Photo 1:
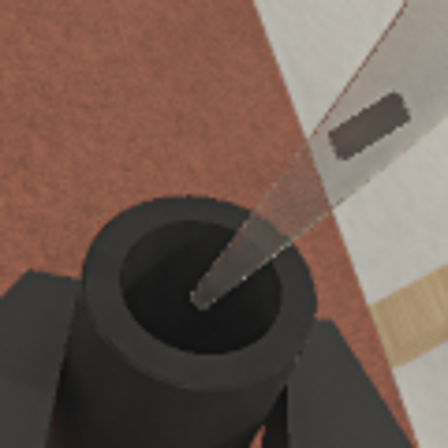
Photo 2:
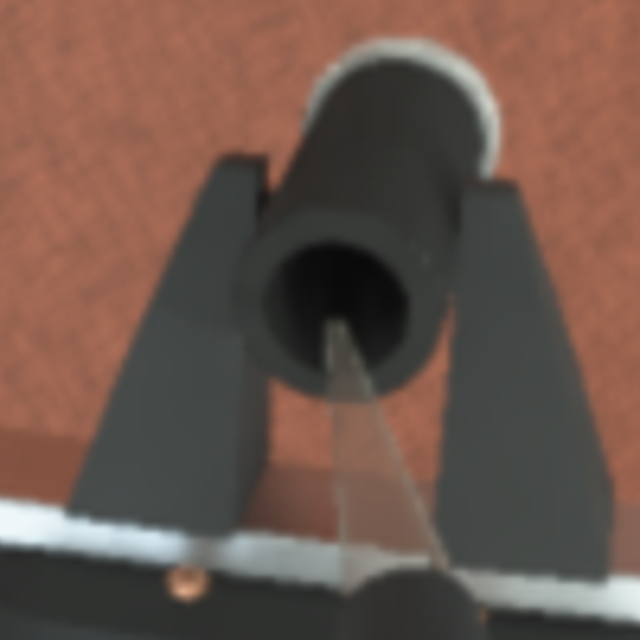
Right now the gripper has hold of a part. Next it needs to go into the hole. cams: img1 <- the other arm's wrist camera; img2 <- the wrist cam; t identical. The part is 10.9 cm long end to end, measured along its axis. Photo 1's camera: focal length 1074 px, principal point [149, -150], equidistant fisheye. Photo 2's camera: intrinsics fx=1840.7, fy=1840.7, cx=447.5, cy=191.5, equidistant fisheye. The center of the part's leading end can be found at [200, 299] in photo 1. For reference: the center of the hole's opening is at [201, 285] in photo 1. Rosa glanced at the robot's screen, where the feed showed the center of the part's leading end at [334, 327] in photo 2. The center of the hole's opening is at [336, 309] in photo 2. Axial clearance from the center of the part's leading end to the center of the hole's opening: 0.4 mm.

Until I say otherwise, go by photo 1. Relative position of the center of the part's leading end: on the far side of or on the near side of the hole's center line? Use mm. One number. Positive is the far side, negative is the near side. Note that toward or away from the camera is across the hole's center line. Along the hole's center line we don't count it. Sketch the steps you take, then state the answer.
Photo 1: leading end at [200, 299], hole at [201, 285]
Photo 2: leading end at [334, 327], hole at [336, 309]
Let g be the gap along the axis, d the offset away from photo 1's camera, and s the offset to the right in photo 1
s ≈ 0.3 mm
In photo 1 it looks -1.4 mm out along the axis: 0.58 g + 0.81 d = -1.4
In photo 2 it looks 1.9 mm out along the axis: 0.46 g - 0.89 d - 0.08 s = 1.9
Solving: g = 0.4 mm, d = -2.0 mm
So: -2.0
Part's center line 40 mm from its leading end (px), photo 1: [437, 51]
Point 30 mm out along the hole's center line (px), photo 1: [271, 80]
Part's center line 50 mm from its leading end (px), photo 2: [401, 600]
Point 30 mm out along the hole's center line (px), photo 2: [287, 443]
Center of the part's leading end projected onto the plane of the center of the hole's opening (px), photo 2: [335, 325]
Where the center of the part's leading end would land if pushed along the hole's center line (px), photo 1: [199, 301]
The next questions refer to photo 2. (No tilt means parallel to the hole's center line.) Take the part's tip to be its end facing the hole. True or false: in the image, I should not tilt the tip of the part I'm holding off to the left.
True
